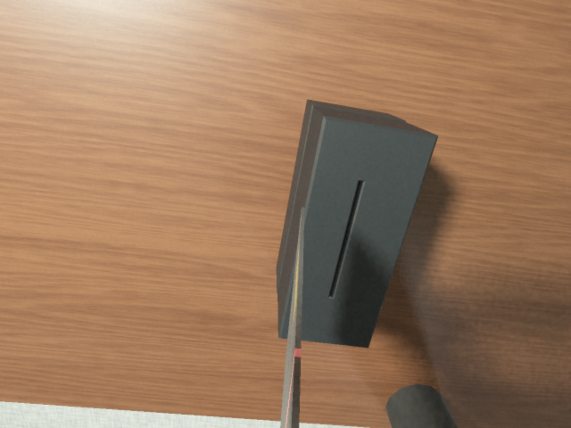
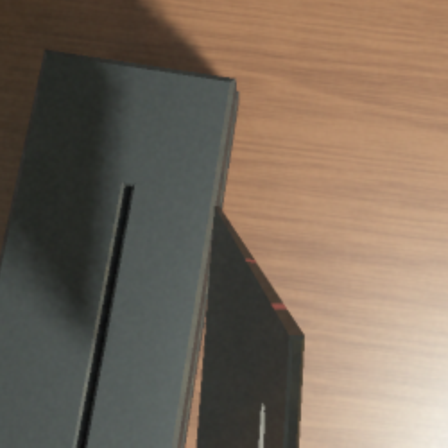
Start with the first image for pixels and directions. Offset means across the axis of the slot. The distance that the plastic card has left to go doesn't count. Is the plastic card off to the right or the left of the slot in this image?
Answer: The left
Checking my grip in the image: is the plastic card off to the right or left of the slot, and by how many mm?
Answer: Left, 21.7 mm
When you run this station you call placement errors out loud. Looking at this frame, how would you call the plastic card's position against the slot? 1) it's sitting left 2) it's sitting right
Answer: 1
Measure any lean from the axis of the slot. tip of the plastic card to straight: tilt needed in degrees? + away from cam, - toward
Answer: -2°
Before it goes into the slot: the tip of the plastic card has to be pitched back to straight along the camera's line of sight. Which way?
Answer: Toward the lens
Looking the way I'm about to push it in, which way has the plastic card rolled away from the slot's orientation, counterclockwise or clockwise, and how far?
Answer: Counterclockwise, 5°.
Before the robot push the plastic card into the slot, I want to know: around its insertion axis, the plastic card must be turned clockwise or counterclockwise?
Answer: Clockwise
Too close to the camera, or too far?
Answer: Too close.
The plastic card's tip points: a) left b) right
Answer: b
